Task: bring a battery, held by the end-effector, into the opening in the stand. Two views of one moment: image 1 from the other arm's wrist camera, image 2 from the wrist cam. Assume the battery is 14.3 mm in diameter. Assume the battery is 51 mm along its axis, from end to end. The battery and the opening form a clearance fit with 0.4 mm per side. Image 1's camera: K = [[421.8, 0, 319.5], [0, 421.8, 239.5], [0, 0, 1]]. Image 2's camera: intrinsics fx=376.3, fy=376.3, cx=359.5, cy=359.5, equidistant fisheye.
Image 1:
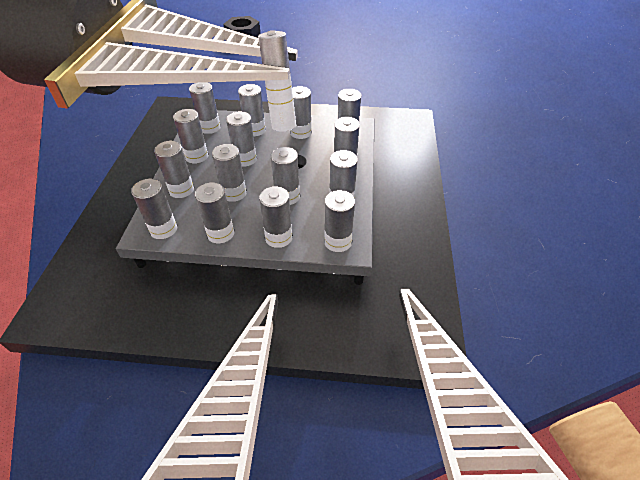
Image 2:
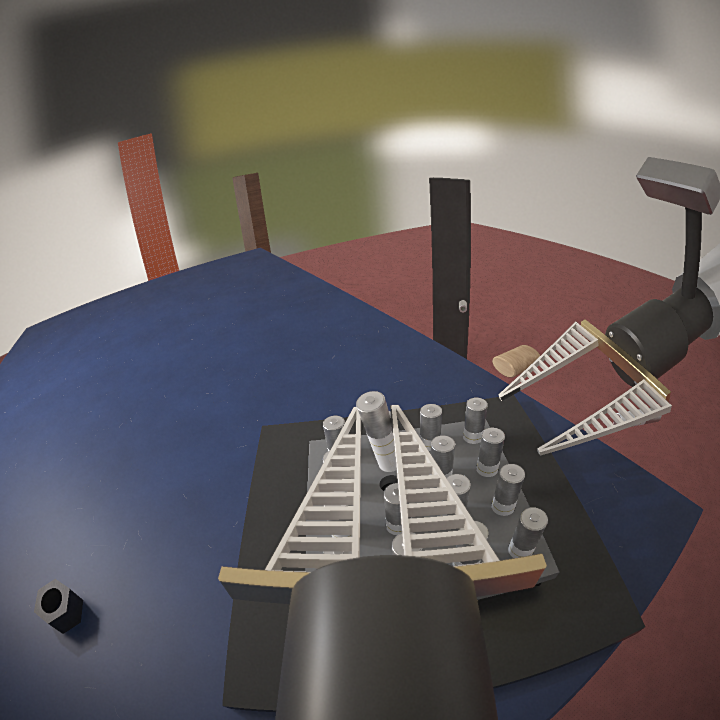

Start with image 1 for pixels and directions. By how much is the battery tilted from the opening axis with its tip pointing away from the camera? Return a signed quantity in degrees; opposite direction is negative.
-11
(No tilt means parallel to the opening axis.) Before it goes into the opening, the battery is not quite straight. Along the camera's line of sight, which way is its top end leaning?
Away from the camera
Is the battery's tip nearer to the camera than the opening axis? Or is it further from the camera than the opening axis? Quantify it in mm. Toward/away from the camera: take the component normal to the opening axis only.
0.9 mm further
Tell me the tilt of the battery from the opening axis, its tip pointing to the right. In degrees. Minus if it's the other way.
3
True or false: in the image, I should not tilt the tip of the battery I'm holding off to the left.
False
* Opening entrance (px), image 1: (294, 161)
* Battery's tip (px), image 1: (284, 126)
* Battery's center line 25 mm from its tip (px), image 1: (278, 83)
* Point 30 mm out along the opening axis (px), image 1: (292, 120)
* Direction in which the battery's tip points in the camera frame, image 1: [0.07, 0.78, 0.62]
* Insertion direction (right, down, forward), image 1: [0.00, 0.65, 0.76]
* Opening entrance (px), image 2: (391, 483)
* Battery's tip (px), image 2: (391, 462)
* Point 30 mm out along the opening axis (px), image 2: (389, 450)
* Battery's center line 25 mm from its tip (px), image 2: (381, 434)
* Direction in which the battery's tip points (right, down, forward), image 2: [0.26, 0.77, 0.58]
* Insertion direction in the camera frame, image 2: [0.09, 0.86, 0.51]
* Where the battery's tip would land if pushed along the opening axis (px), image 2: (392, 489)
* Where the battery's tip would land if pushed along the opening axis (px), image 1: (286, 161)
